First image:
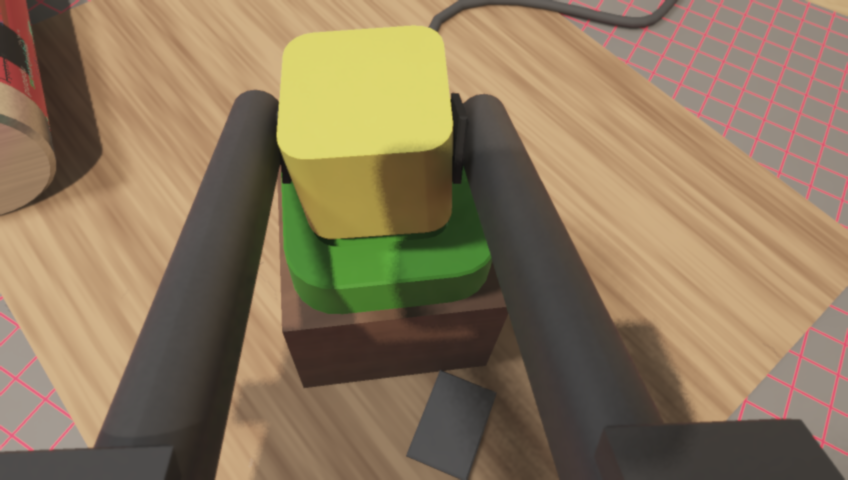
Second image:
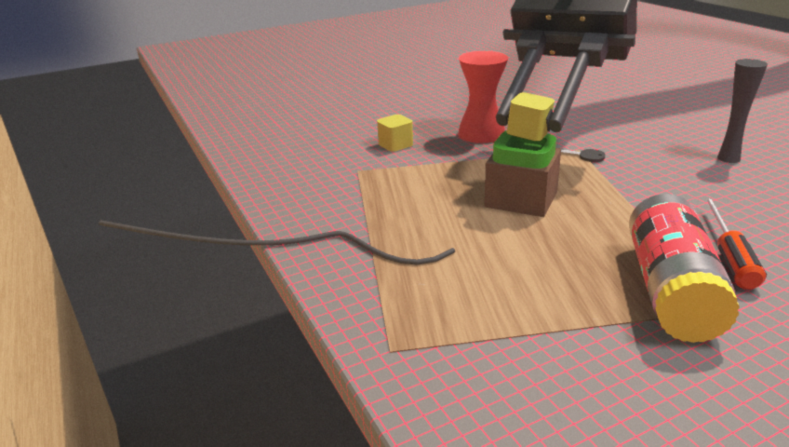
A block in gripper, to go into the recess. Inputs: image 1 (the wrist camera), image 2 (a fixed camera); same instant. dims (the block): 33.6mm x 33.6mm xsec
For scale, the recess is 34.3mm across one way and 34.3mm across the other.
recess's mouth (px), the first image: (377, 185)
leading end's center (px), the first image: (378, 175)
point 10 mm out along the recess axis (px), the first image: (376, 161)
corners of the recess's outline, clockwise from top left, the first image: (306, 139), (432, 129), (453, 235), (313, 249)
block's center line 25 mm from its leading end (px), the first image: (366, 104)
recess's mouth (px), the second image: (526, 142)
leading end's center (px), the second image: (528, 131)
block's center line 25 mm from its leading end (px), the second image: (532, 106)
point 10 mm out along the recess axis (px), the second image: (527, 132)
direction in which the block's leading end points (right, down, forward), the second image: [-0.04, 0.85, 0.53]
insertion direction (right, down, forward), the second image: [0.04, 0.86, 0.50]
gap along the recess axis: 9.4 mm
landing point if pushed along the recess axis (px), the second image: (527, 140)
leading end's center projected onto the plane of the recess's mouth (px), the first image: (379, 197)

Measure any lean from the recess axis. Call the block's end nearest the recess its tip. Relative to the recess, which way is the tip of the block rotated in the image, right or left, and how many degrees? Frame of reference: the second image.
Left, 5 degrees

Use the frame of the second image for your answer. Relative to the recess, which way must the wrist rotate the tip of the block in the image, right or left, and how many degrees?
Right, 5 degrees

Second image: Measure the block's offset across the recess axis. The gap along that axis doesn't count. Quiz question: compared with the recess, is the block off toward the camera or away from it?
Away from it

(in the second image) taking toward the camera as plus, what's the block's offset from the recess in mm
-3.7 mm

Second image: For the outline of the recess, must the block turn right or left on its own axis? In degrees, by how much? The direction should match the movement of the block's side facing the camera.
right, 5°

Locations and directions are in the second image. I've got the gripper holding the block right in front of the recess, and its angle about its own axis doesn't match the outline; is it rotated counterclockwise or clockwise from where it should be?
It's rotated 5° clockwise from where it should be.

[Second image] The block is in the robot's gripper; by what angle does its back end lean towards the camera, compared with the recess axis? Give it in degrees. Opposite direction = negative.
1

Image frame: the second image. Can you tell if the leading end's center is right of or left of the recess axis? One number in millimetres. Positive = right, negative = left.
0.8
